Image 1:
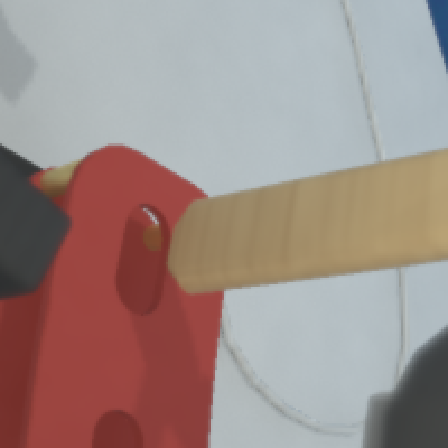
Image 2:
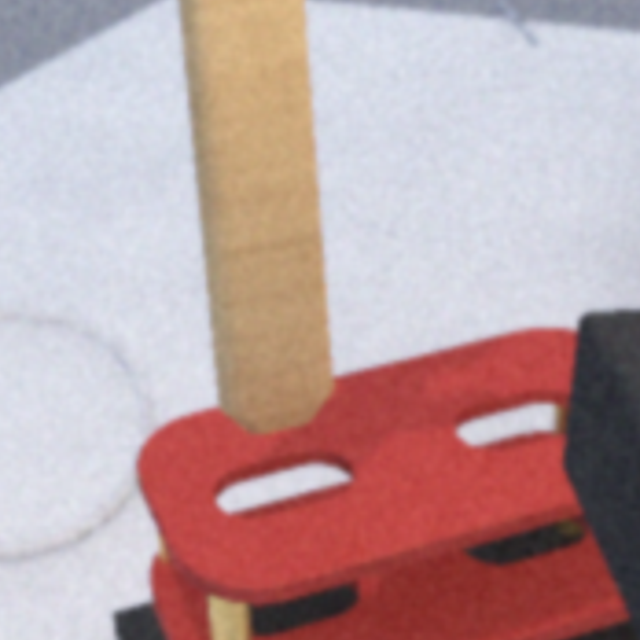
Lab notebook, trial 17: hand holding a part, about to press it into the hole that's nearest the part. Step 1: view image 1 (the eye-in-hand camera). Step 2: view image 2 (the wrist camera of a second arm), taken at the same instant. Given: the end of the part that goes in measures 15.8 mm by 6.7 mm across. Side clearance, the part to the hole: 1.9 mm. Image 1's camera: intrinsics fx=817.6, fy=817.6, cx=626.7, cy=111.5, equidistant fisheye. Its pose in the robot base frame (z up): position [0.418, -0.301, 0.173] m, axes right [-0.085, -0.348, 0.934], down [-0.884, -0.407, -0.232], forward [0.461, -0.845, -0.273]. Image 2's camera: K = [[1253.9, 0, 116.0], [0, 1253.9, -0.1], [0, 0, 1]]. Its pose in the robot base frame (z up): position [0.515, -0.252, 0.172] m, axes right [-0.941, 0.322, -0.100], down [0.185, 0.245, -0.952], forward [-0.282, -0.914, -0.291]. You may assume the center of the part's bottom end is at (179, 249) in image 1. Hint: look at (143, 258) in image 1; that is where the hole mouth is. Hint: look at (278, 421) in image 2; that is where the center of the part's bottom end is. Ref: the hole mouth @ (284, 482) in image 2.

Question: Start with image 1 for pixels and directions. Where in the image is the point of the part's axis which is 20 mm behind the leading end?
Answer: (269, 234)

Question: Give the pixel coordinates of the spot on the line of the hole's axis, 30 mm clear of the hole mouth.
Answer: (265, 232)

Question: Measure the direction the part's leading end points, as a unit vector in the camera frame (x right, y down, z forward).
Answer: [-0.95, 0.20, 0.23]

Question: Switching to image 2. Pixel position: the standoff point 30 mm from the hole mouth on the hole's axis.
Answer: (270, 286)

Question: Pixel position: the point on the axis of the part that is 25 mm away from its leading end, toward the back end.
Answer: (263, 247)

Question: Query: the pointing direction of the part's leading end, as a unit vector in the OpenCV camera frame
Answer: [0.11, 0.97, 0.23]

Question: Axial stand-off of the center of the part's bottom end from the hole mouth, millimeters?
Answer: 9.9 mm

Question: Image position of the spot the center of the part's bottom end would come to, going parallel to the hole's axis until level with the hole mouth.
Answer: (283, 484)

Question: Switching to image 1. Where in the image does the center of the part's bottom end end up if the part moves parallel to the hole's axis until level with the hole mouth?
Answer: (143, 256)

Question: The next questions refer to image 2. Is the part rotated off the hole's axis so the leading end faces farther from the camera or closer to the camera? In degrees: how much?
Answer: 3° closer

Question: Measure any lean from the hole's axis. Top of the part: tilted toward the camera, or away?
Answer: Away

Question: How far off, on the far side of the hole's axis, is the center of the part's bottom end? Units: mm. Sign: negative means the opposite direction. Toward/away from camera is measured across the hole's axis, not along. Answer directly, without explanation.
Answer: -0.3
